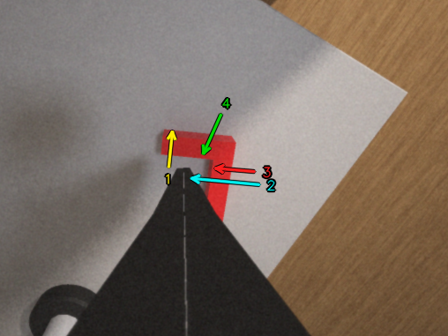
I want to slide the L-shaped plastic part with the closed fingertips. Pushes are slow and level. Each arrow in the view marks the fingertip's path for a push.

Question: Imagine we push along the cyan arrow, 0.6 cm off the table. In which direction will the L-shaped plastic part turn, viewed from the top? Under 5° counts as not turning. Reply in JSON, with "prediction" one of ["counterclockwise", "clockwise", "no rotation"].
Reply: {"prediction": "clockwise"}
